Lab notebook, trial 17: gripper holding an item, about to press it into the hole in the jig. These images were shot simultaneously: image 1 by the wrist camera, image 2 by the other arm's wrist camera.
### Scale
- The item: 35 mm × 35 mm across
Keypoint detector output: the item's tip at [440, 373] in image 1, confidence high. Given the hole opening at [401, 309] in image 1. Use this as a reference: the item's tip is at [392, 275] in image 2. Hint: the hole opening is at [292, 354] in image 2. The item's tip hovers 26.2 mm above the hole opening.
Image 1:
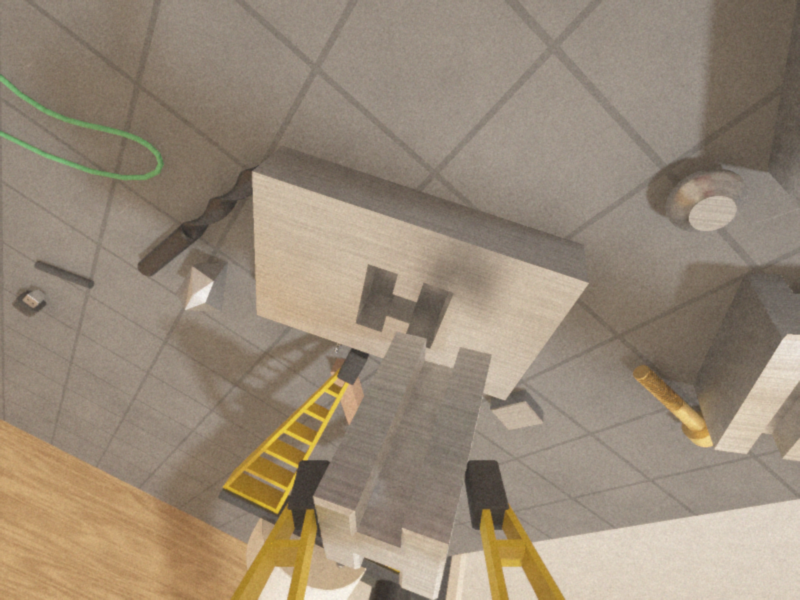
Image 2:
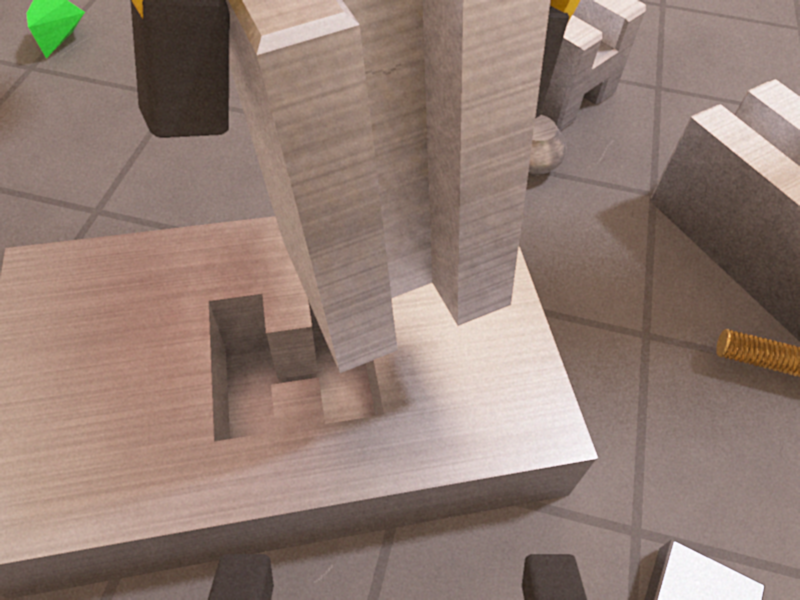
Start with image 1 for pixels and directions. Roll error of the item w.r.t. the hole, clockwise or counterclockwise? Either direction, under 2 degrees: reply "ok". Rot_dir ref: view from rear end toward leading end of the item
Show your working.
Across its leading end, its midline runs from [399, 363] to [482, 384]
Matched to the hole, that would run from [400, 357] to [479, 390]
So it's rolled about 12° counterclockwise
Answer: Counterclockwise

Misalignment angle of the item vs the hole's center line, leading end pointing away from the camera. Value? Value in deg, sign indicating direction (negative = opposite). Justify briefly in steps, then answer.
If it were straight, the item would be seen about 51° from end-on
It's seen about 48° from end-on
Its rear end leans 51 - 48 = 3° toward the camera, so its leading end points away from the camera
Answer: 3

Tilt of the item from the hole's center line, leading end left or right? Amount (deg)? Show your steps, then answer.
Leading end at [440, 373]
50 mm back along its center line: [398, 493]
If it were straight, that would be at [410, 502]
The difference has a component of 14.4 px left
At about 3.38 px/mm, that's 14.4 / 3.38 = 4.3 mm
Its rear end leans asin(4.3 / 50) = 5° that way, so its leading end points right
Answer: Right, 5 degrees

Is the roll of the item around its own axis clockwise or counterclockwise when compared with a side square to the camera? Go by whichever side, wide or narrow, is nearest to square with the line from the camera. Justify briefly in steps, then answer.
Across its leading end, its midline runs from [399, 363] to [482, 384]
Square to the camera, that would run from [400, 359] to [480, 388]
So it's rolled about 8° counterclockwise
Answer: Counterclockwise

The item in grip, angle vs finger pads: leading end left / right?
Right

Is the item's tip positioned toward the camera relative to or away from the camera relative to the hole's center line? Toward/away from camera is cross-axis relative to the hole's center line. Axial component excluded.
Away
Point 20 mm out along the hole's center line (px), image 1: [388, 342]
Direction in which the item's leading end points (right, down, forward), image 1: [0.32, -0.58, 0.75]
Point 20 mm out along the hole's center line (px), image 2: [282, 306]
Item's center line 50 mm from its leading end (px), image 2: [367, 58]
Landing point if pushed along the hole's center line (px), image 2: [389, 341]
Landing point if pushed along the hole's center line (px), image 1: [450, 326]

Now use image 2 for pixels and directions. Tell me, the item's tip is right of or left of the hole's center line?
Right
